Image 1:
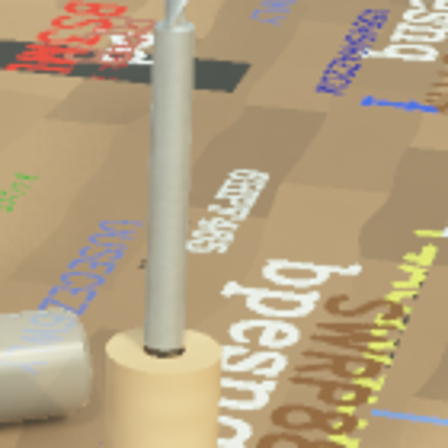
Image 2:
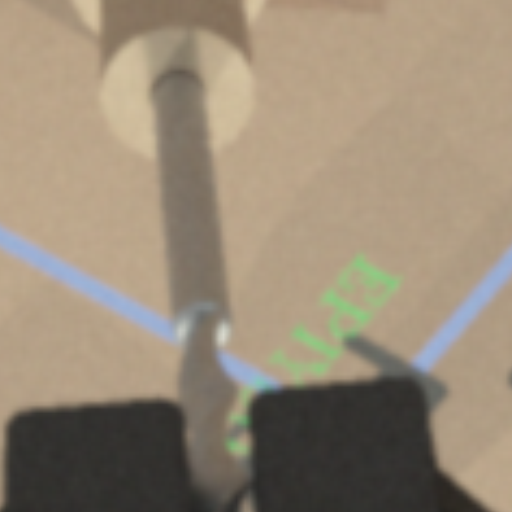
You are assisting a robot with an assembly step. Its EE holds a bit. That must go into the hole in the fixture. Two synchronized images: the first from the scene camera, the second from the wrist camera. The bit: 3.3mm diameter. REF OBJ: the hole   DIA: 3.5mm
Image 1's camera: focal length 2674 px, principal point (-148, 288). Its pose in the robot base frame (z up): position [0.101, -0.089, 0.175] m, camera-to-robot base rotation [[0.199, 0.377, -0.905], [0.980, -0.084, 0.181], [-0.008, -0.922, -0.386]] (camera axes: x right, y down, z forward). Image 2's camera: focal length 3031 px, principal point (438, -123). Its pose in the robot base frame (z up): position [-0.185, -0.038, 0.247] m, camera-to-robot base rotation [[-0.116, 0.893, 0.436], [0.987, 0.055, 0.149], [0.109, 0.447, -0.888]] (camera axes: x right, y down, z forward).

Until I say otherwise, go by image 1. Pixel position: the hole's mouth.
(164, 349)

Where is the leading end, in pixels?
(164, 346)

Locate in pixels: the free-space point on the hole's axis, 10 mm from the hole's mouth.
(168, 235)

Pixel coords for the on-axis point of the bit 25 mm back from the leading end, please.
(173, 48)

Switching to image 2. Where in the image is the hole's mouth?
(177, 94)

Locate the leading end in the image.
(178, 95)

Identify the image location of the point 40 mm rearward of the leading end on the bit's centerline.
(217, 472)

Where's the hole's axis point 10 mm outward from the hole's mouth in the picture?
(183, 182)

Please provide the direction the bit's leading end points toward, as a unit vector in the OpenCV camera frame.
[-0.13, -0.40, 0.91]

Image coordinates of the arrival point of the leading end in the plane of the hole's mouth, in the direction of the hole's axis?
(178, 93)

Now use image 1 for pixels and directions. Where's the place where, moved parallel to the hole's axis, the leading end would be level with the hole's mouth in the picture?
(163, 349)

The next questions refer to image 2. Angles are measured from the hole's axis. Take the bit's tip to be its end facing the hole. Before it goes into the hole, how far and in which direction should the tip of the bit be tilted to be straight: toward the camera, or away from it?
3.1° toward the camera

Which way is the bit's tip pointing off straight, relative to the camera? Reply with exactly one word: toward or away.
away

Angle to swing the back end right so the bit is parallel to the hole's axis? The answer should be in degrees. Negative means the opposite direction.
-1.1

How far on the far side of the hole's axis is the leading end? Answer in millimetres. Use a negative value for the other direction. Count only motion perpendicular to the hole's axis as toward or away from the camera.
0
